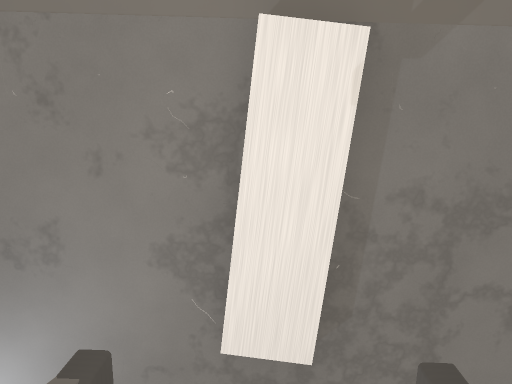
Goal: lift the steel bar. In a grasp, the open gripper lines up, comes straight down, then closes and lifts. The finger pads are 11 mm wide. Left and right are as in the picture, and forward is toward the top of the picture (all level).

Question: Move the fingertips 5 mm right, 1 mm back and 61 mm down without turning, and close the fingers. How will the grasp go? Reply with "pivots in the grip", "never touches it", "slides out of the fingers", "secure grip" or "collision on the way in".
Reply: pivots in the grip
